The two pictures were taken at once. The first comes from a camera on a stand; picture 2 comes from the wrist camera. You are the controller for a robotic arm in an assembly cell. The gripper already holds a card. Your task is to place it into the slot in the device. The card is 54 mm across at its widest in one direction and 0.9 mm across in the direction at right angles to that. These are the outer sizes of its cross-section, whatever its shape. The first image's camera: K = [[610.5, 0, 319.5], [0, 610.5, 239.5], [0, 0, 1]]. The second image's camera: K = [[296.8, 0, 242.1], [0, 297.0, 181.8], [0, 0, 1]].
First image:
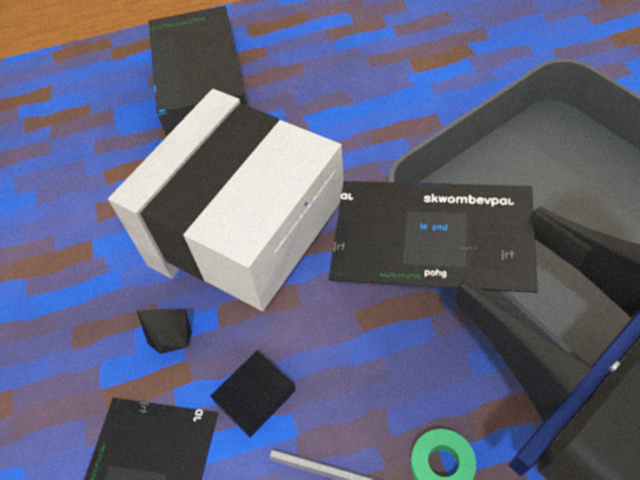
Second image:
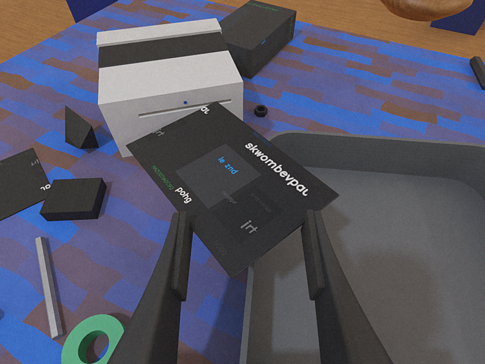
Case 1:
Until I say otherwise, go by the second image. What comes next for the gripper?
Swing the card's tail end 23° left and 3° farther from the camera, pivoting on its tip. Move the card 8.3 mm right and 9.6 mm farther from the camera. Then guide it straight in.
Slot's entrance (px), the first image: (306, 208)
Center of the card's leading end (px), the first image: (336, 228)
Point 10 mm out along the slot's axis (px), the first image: (323, 216)
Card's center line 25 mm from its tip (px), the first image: (391, 230)
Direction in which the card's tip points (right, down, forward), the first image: [-0.98, -0.05, 0.19]
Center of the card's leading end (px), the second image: (174, 122)
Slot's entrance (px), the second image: (186, 108)
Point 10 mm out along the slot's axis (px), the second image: (189, 118)
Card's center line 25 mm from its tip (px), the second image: (200, 147)
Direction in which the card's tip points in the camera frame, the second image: [-0.62, -0.58, 0.53]
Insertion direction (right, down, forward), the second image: [-0.27, -0.76, 0.59]
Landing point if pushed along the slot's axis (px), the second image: (168, 96)
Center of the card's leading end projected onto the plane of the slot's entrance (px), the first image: (294, 209)

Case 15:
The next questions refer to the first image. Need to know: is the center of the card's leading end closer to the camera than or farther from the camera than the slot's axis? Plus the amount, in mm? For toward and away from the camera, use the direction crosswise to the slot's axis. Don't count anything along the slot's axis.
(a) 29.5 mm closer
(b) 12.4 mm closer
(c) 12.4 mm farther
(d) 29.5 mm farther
b

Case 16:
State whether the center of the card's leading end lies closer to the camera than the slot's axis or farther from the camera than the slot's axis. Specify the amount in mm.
12.4 mm closer
